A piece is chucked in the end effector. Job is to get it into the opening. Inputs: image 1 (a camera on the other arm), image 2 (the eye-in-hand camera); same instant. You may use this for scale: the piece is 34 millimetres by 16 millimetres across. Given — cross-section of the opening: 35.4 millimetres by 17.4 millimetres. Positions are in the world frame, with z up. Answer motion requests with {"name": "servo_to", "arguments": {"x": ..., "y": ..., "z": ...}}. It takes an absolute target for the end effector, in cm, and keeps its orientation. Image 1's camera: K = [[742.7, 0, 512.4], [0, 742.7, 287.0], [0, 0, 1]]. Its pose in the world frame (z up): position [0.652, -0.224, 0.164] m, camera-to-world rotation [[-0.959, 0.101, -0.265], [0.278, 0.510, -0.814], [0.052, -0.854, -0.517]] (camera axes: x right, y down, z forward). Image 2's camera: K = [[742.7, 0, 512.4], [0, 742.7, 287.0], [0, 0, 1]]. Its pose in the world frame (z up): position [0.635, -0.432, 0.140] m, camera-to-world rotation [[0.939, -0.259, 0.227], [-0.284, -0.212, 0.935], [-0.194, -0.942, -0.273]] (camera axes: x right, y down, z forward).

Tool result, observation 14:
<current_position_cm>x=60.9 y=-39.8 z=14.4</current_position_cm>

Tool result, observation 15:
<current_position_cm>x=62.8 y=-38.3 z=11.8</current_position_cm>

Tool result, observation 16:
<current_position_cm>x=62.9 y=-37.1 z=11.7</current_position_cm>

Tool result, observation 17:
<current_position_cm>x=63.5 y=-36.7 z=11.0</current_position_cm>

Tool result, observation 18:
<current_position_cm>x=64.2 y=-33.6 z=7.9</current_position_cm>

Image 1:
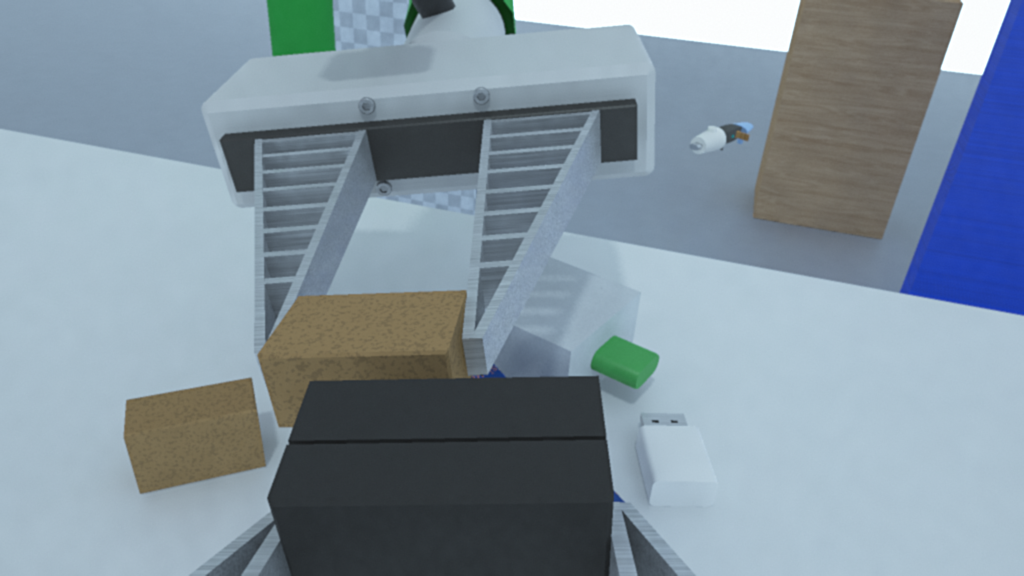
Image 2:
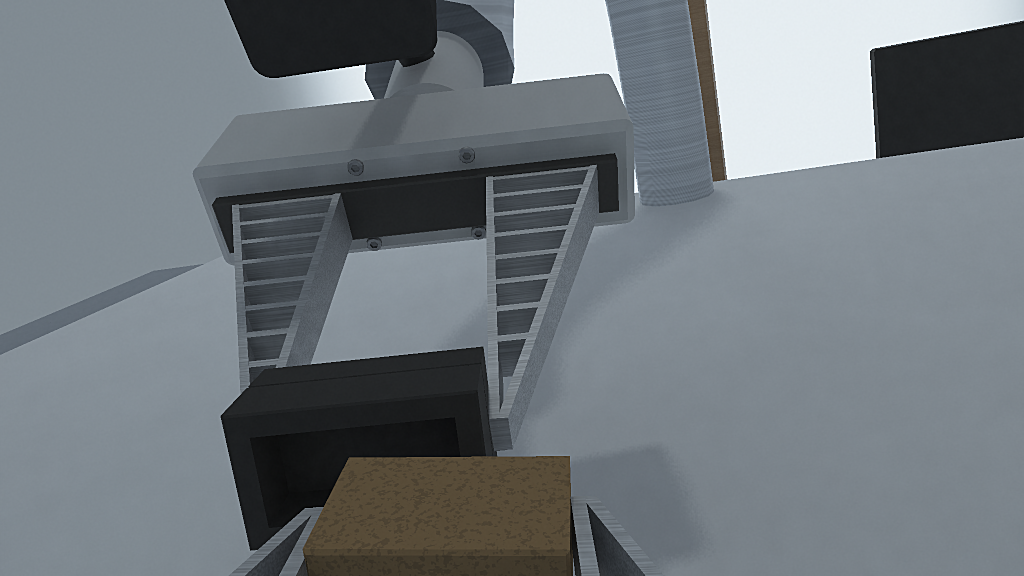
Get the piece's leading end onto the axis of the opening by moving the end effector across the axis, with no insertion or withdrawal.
{"name": "servo_to", "arguments": {"x": 62.4, "y": -33.1, "z": 8.1}}
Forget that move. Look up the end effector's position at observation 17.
x=63.5 y=-36.7 z=11.0
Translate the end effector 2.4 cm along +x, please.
{"name": "servo_to", "arguments": {"x": 66.6, "y": -33.6, "z": 7.9}}
